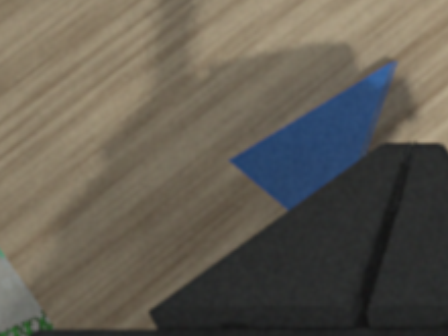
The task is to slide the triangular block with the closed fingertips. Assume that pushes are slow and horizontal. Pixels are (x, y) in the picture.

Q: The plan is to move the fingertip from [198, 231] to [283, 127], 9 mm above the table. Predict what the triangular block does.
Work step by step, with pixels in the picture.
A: In the picture, it goes mostly up.
The center of mass is at [321, 151].
The push's line passes left of the center of mass.
Pushing up, left of the center of mass, turns it clockwise.
Answer: It slides, and turns clockwise by about 25° (seen from above).
